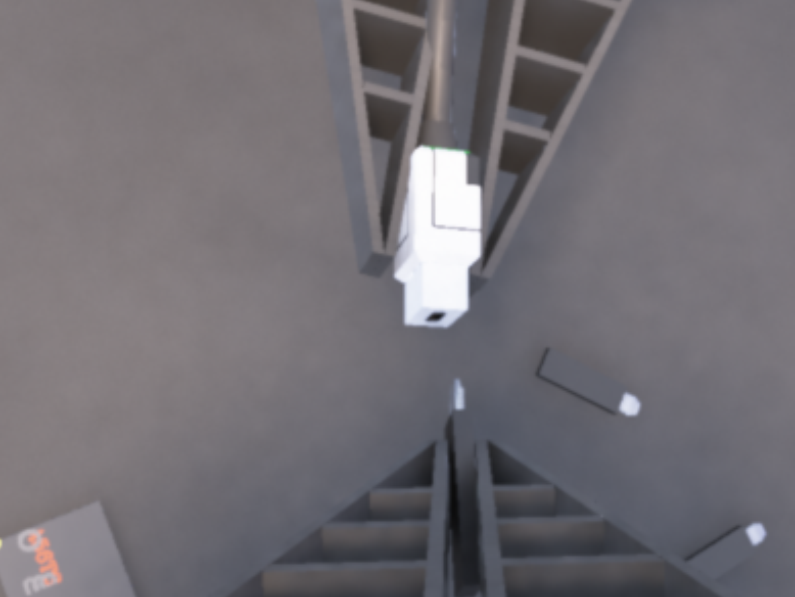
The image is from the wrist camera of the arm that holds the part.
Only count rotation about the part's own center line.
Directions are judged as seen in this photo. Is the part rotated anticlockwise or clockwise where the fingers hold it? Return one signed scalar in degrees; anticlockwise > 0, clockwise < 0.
-9.6
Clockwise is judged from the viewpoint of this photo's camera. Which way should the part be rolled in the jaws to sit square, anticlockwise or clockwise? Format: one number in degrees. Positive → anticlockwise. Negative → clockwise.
9.6
